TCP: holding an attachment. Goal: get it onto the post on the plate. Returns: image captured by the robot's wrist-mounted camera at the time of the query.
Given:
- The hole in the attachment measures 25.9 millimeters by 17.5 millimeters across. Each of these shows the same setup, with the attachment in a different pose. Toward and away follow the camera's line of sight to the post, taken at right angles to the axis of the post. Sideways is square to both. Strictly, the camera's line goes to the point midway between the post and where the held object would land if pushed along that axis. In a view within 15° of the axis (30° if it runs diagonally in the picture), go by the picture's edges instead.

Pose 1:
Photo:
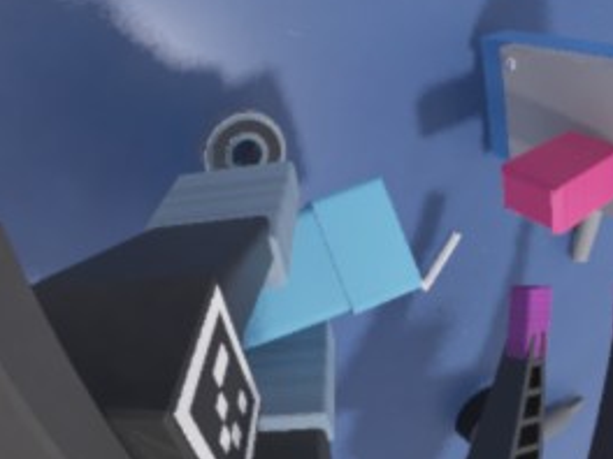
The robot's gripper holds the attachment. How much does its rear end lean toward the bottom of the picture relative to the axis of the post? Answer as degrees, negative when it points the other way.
-4

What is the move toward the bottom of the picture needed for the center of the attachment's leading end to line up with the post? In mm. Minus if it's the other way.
+9.4

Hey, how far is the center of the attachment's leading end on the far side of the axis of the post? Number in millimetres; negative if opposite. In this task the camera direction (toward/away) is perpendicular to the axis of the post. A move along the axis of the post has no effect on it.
-7.7
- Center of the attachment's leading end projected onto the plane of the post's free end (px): (526, 163)

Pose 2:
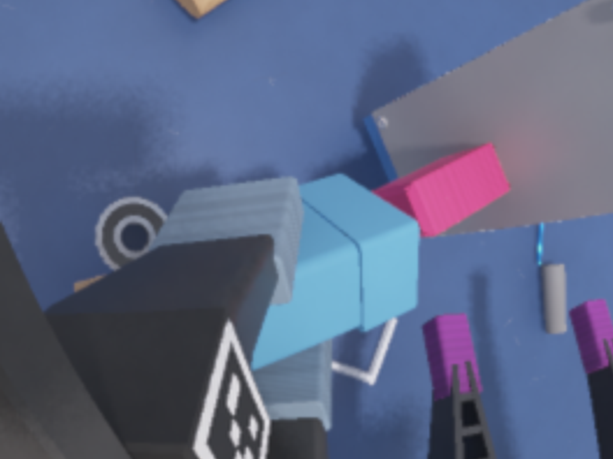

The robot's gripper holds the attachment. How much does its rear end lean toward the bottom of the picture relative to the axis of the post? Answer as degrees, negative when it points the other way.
-6

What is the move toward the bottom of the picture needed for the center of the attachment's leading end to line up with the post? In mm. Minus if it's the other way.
-2.9

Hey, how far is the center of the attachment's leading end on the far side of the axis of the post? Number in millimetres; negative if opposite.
-7.6
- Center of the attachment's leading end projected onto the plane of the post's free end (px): (412, 218)

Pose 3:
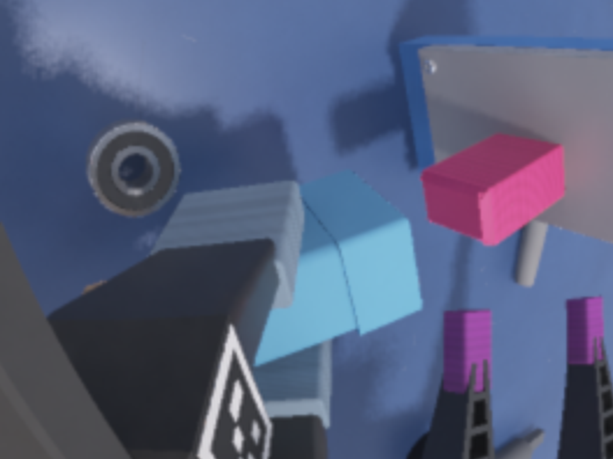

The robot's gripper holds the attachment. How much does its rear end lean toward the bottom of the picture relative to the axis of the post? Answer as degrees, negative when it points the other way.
-7

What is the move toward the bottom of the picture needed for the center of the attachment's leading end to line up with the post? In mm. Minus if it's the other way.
+2.6

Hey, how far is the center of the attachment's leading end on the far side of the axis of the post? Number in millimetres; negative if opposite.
+4.2
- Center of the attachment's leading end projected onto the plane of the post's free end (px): (438, 205)
